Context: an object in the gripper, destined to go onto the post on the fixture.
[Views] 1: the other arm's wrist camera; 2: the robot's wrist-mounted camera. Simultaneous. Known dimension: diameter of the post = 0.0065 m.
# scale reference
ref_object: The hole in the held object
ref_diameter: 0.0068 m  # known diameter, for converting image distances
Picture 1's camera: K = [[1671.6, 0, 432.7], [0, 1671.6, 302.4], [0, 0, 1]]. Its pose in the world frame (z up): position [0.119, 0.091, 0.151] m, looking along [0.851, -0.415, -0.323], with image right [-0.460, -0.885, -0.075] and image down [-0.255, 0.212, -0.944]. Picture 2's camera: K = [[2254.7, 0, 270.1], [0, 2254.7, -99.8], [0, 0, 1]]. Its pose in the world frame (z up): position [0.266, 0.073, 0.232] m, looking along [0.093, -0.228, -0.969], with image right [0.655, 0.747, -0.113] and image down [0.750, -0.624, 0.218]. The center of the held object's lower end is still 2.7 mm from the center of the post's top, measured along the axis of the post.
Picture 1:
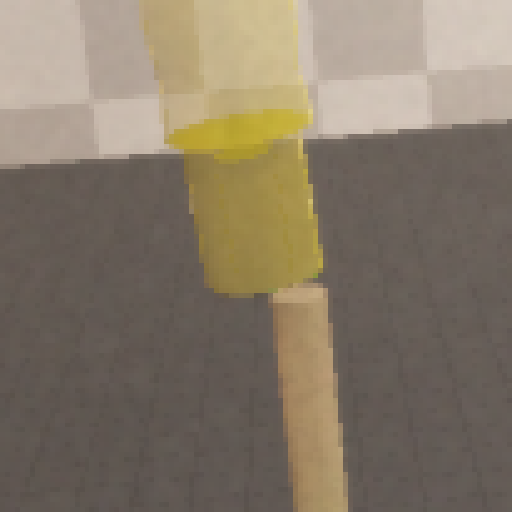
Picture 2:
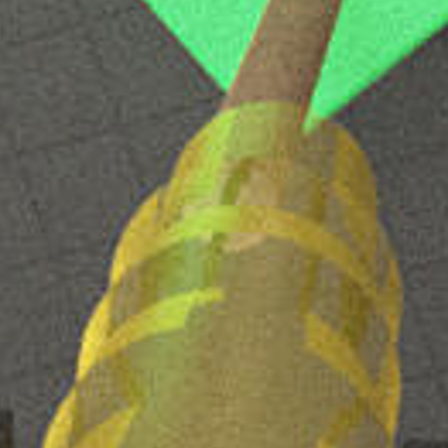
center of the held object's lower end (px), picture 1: (265, 276)
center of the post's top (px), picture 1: (298, 294)
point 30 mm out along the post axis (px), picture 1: (271, 40)
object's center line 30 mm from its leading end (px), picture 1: (220, 21)
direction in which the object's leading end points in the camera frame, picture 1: [0.13, 0.93, 0.34]
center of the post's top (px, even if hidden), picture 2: (229, 205)
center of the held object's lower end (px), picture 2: (274, 199)
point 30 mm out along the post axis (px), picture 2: (157, 398)
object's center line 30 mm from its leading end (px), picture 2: (239, 382)
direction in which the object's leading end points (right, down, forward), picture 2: [0.06, -0.19, 0.98]
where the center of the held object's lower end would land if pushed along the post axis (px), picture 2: (278, 185)
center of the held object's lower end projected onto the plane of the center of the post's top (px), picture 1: (267, 298)
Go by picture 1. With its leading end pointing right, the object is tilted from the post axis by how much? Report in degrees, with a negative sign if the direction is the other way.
3
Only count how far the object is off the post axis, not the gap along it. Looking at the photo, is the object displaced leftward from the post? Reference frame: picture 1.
Yes
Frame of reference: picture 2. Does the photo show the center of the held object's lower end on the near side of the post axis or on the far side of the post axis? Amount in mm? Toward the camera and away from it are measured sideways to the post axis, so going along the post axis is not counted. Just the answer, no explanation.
near side, 2.5 mm
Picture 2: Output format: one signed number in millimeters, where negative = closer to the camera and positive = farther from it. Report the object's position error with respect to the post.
-2.5
